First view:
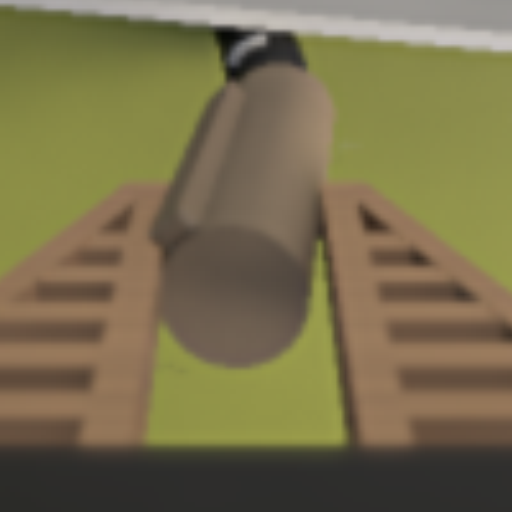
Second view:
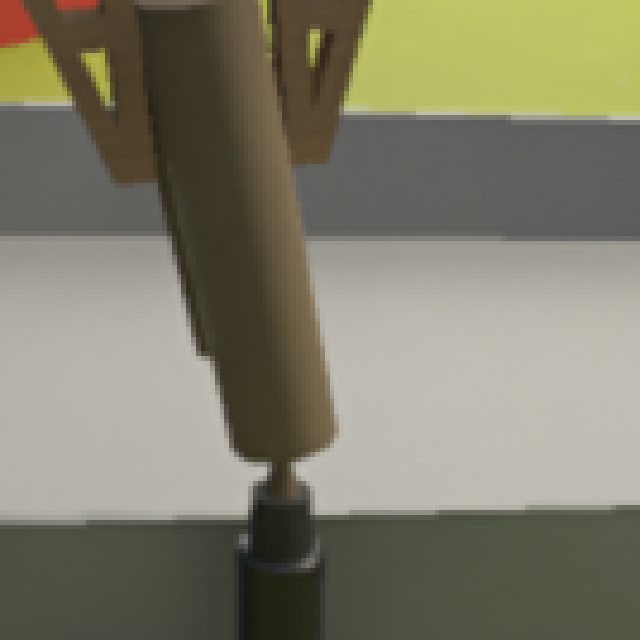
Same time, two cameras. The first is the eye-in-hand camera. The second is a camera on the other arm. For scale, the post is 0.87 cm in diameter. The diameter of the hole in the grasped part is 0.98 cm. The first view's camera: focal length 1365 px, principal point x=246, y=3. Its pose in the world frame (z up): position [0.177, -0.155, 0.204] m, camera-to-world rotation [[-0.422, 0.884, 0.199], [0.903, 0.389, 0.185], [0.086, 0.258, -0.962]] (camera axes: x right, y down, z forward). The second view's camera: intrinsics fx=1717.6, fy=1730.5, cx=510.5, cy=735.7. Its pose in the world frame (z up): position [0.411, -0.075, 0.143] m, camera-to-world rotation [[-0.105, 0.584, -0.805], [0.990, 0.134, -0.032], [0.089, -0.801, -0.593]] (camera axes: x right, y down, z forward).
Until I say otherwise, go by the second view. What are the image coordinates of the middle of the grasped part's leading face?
x=284, y=439

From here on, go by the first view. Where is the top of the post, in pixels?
x=277, y=105

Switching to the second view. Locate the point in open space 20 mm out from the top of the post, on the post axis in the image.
x=283, y=301

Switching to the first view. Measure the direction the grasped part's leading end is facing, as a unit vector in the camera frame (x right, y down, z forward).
[0.10, -0.22, 0.97]

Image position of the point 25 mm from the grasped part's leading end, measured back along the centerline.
x=262, y=185

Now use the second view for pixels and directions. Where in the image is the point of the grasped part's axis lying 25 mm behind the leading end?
x=245, y=244

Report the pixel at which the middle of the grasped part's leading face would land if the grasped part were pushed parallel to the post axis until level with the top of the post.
x=284, y=456

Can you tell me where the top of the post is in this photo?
x=282, y=454

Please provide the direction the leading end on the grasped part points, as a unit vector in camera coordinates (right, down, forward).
[0.10, 0.78, 0.61]

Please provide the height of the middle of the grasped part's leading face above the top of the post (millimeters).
2.3 mm

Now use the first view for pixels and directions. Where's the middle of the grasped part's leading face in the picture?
x=280, y=115

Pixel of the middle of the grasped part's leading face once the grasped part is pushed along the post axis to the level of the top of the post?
x=278, y=108

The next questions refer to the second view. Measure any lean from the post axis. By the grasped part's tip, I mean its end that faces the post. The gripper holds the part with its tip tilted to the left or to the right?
The tip is tilted to the right.

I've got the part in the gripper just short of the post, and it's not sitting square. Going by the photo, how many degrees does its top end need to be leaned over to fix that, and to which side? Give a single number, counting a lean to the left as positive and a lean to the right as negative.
-11°
